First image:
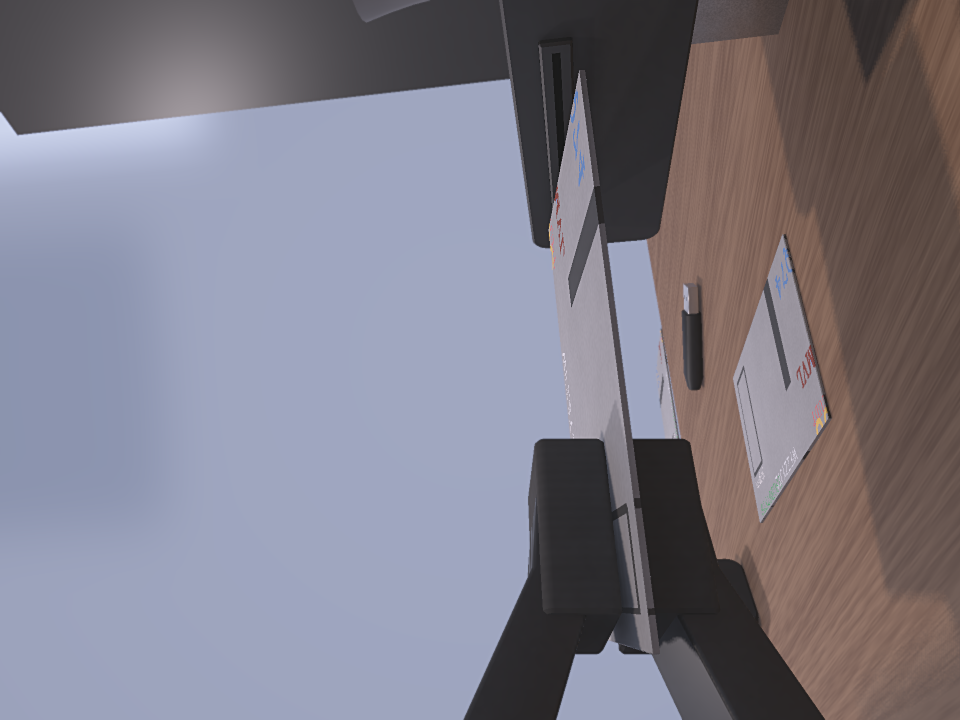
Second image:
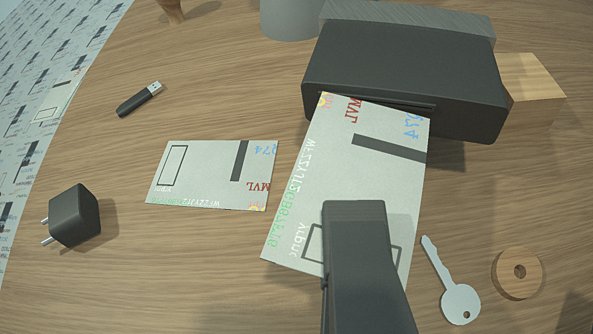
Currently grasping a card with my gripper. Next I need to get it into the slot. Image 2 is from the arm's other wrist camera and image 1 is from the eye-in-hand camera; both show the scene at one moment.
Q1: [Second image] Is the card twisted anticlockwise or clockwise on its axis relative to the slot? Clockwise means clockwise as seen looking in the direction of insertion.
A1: Clockwise
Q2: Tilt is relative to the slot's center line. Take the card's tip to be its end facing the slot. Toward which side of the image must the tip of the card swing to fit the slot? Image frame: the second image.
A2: Left
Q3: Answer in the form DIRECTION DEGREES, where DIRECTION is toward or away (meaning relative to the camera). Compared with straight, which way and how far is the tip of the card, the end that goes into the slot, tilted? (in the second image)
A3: toward 2.0
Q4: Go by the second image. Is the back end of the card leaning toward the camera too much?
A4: No
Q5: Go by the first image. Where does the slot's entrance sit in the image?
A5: [561, 155]
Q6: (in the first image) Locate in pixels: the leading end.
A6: [563, 163]
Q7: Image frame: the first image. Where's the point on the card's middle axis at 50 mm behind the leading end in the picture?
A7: [592, 419]
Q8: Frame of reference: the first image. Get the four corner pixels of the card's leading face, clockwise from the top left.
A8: [578, 75], [583, 74], [553, 225], [549, 226]
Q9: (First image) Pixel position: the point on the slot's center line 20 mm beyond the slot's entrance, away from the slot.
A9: [568, 248]
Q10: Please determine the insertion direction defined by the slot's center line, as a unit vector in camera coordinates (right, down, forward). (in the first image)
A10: [-0.03, -0.93, 0.36]
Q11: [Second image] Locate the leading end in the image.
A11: [376, 104]
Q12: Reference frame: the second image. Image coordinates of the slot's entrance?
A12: [376, 101]
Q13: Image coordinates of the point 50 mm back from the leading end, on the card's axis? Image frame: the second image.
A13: [355, 194]
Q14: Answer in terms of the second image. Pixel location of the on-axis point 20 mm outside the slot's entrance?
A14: [372, 132]
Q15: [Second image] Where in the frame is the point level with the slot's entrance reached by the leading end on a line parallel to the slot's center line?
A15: [376, 102]
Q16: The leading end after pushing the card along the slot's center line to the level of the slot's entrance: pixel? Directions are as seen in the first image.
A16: [562, 155]
